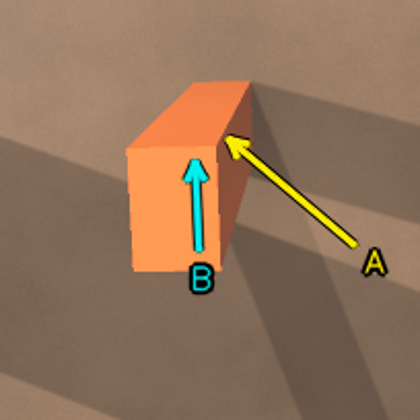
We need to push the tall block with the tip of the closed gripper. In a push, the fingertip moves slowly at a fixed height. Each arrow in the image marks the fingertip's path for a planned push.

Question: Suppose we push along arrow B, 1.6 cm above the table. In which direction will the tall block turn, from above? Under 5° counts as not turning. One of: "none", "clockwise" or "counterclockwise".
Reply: clockwise

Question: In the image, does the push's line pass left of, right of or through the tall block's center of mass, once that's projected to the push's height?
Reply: Left of it

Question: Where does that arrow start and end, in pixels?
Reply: From [198, 249] to [195, 162]
